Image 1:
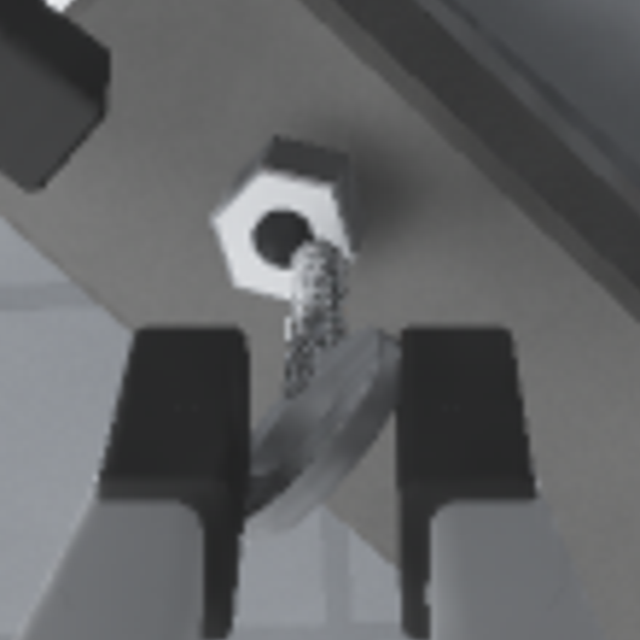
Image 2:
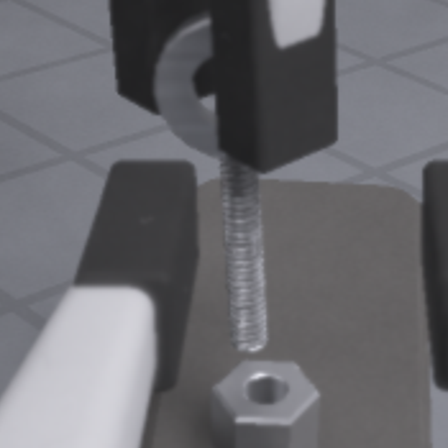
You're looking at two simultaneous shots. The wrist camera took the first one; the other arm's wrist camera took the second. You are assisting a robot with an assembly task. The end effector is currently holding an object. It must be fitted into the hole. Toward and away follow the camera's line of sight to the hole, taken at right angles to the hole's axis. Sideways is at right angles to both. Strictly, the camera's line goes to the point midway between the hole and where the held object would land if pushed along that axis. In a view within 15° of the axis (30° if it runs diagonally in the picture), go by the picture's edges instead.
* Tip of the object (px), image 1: (320, 262)
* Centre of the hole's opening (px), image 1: (283, 238)
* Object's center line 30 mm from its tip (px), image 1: (311, 433)
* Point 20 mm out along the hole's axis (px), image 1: (243, 338)
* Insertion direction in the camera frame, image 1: [0.10, -0.39, 0.92]
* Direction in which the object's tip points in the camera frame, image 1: [0.00, -0.39, 0.92]
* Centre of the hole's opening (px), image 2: (266, 389)
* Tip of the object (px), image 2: (248, 342)
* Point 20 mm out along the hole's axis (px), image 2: (270, 235)
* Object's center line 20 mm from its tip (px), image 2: (239, 176)
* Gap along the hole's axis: 4.1 mm
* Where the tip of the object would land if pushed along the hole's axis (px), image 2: (248, 372)
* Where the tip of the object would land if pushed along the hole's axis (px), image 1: (326, 243)
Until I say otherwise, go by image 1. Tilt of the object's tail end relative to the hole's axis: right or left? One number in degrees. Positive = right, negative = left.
6
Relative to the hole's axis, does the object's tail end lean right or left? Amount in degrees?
Right, 6°
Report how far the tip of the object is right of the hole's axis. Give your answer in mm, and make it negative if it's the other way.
3.2
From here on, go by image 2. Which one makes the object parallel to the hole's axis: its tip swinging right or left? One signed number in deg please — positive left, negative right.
4
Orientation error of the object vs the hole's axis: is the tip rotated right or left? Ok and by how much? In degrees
Right, 4°
